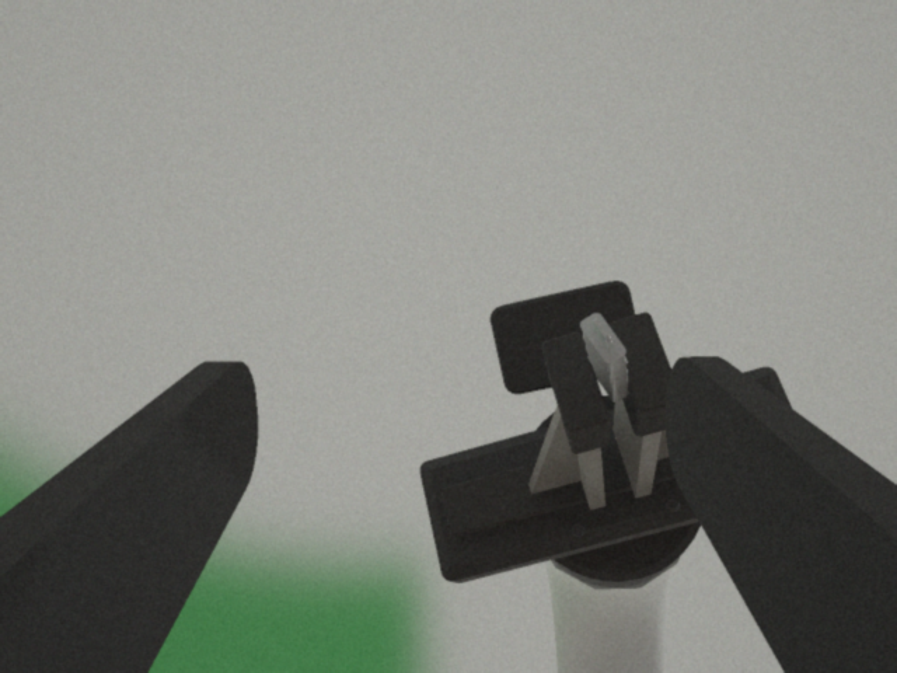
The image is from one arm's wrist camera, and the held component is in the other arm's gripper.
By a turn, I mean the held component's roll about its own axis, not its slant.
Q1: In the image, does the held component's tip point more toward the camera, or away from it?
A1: toward
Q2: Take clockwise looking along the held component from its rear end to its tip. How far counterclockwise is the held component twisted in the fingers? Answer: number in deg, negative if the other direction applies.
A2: -16
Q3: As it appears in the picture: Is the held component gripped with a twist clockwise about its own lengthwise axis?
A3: no
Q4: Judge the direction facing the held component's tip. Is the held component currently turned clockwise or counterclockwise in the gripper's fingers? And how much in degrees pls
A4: counterclockwise, 16 deg
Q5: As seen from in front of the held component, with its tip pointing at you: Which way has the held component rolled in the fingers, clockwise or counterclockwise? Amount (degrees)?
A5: counterclockwise, 16 deg
